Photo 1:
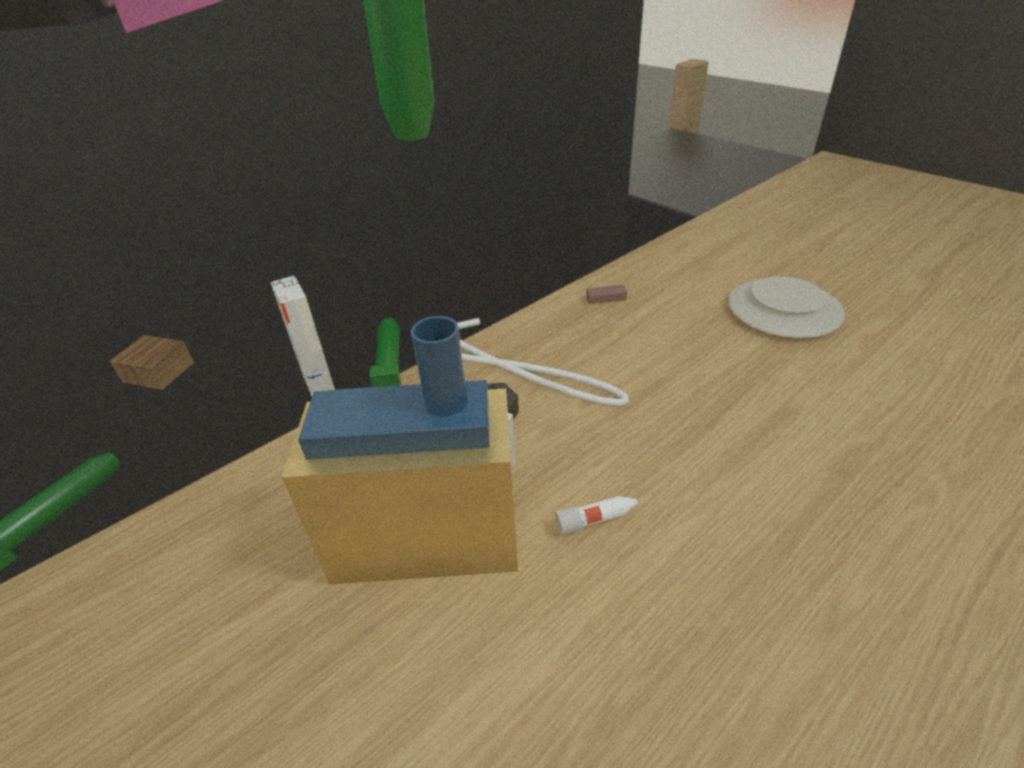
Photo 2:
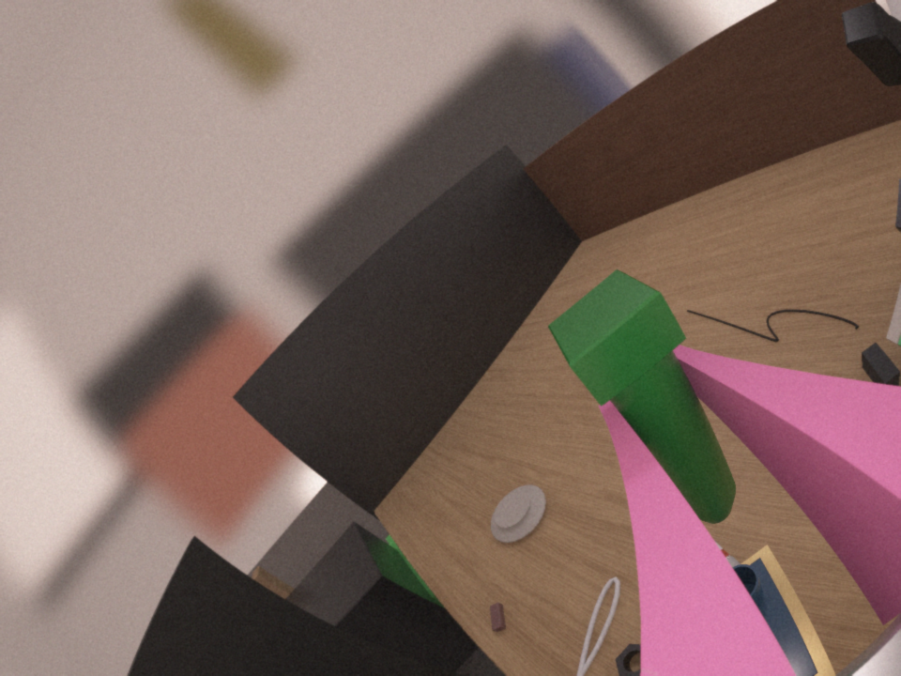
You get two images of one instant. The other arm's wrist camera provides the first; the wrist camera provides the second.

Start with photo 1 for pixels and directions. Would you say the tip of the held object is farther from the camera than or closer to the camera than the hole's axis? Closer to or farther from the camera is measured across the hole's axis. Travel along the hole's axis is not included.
Closer
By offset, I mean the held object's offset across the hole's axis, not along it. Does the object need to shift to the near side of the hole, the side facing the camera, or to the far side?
far
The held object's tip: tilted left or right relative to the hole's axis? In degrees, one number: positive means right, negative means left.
-1.0
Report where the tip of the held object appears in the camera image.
(411, 135)
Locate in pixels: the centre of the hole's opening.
(434, 329)
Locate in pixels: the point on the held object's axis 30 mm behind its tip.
(398, 35)
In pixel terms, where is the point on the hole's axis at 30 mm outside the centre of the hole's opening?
(425, 268)
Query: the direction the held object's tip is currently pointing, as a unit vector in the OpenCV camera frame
[0.03, 0.77, 0.63]
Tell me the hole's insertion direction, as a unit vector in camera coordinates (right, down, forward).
[0.05, 0.77, 0.63]
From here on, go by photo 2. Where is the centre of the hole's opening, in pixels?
(739, 583)
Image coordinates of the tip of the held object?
(716, 508)
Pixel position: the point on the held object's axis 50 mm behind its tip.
(670, 422)
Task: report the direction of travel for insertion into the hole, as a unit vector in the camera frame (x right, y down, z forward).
[0.67, 0.70, 0.24]
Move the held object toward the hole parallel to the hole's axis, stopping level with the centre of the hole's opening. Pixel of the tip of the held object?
(745, 572)
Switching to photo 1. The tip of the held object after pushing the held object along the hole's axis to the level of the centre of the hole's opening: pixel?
(441, 335)
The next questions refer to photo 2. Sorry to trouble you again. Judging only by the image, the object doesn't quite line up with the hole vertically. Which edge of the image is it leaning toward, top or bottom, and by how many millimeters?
Top, 3 mm
